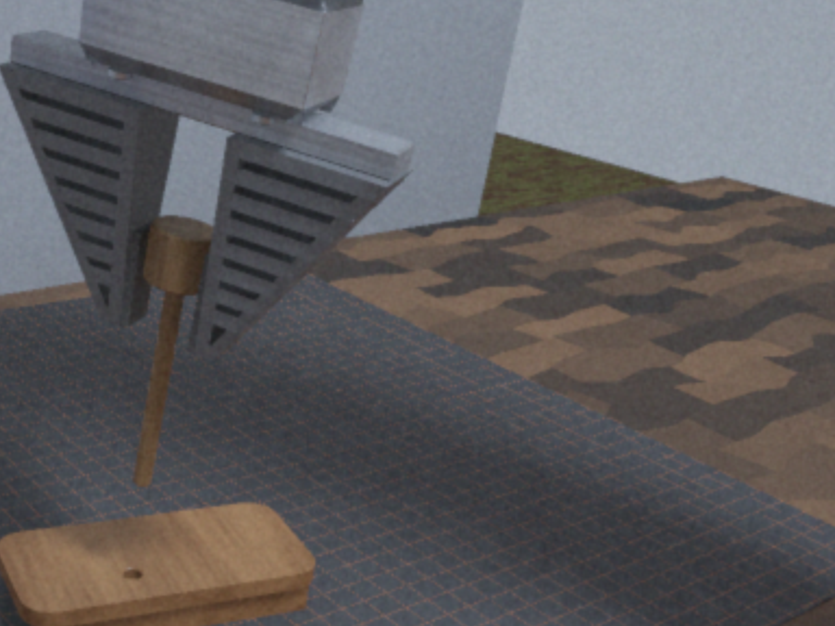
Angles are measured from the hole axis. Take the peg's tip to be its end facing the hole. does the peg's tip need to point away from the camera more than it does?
no
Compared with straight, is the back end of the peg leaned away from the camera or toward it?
Toward the camera
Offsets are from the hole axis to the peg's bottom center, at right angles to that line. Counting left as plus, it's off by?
-1 mm
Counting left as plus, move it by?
1 mm
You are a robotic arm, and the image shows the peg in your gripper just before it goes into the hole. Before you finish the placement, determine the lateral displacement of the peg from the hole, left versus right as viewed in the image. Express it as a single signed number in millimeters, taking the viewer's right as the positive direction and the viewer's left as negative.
+1 mm
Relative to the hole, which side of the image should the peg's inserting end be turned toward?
Right
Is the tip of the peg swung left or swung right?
It's swung left.
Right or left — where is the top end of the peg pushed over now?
It is pushed over to the right.
